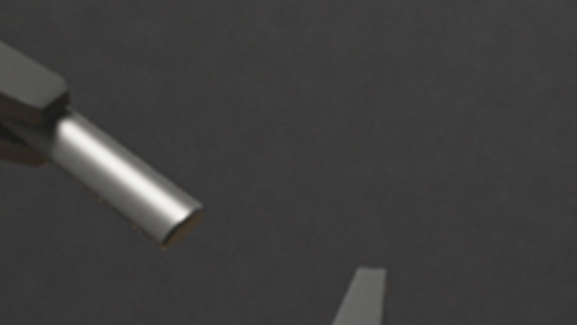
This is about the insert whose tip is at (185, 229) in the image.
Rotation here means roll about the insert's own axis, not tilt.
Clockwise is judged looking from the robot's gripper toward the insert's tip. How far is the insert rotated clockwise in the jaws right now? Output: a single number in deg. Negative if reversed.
19
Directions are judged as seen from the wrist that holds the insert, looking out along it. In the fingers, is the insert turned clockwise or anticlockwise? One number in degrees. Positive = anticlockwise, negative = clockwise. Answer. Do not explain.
-19
